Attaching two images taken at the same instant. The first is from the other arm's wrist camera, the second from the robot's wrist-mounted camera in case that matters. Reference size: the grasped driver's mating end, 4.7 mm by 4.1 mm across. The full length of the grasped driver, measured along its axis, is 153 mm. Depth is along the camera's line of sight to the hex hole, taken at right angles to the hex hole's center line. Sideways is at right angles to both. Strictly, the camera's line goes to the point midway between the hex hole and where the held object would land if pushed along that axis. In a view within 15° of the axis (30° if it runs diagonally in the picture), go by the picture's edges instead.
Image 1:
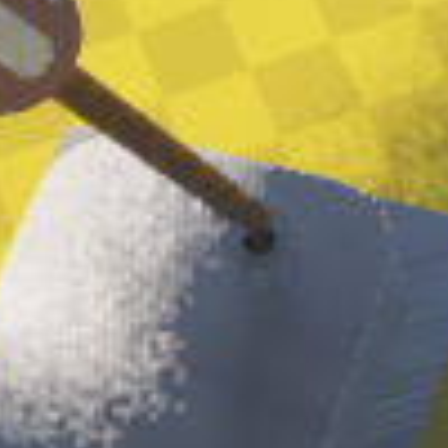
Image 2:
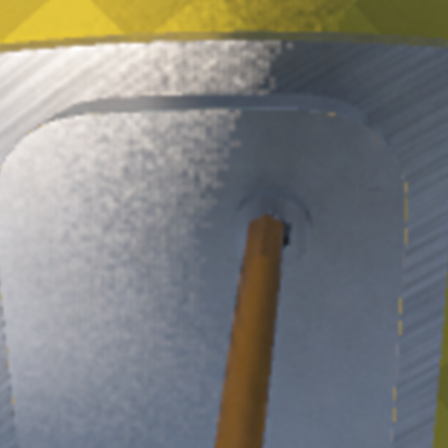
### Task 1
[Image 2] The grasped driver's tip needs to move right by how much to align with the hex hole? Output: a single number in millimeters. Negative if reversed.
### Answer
+0.4

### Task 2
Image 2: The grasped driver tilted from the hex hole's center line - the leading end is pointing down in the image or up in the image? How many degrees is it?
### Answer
up, 18.3°

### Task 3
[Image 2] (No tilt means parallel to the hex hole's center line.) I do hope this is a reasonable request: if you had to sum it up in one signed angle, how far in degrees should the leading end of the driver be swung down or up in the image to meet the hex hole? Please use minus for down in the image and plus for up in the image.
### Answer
-18.3°

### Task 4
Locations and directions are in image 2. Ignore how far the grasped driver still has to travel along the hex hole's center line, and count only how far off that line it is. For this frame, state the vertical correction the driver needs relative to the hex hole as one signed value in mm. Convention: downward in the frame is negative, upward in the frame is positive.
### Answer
-1.4 mm

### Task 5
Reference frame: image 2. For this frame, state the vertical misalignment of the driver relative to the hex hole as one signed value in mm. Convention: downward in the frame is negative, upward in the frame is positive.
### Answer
+1.4 mm

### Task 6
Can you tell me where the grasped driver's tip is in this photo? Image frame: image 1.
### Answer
(257, 220)

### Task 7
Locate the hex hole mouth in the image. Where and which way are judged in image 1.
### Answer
(259, 238)

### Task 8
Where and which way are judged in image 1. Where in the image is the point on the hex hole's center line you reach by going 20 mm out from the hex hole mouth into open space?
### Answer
(235, 165)

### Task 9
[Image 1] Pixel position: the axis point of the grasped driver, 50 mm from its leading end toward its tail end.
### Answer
(131, 130)

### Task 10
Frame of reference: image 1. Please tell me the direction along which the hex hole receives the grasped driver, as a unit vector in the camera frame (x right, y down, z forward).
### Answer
[-0.05, 0.44, 0.90]

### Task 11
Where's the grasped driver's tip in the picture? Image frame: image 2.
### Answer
(266, 228)

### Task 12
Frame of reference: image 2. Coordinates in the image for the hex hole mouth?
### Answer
(270, 234)

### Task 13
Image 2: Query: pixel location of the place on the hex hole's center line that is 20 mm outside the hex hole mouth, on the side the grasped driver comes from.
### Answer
(265, 275)

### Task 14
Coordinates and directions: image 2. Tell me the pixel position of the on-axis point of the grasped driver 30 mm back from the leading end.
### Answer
(247, 377)

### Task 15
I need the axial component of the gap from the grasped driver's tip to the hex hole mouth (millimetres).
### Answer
2.8 mm

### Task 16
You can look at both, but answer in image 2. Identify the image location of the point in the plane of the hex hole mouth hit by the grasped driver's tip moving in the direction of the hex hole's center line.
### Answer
(267, 224)

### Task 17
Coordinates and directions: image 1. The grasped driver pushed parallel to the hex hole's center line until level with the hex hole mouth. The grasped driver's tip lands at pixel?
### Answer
(260, 230)
